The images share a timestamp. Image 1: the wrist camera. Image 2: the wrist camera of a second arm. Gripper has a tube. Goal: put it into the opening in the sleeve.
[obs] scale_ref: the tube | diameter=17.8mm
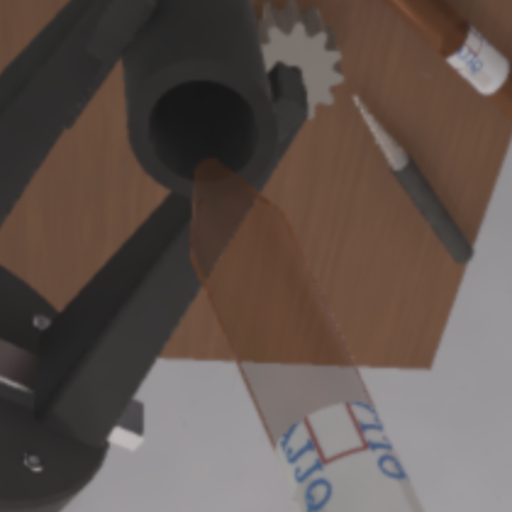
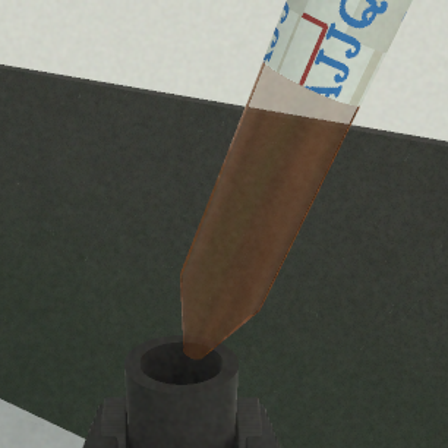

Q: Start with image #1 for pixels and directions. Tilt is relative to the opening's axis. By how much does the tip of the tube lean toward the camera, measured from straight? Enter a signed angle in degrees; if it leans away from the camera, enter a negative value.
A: 15°
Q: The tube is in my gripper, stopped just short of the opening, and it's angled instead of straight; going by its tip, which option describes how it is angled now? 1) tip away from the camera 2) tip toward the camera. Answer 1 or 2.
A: 2
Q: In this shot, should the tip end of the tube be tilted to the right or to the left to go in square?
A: It should be tilted to the right.
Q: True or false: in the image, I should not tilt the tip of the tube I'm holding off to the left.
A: True
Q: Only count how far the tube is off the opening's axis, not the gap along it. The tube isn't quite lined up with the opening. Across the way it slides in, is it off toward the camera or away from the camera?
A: away
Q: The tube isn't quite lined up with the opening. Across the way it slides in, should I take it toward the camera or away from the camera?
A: toward
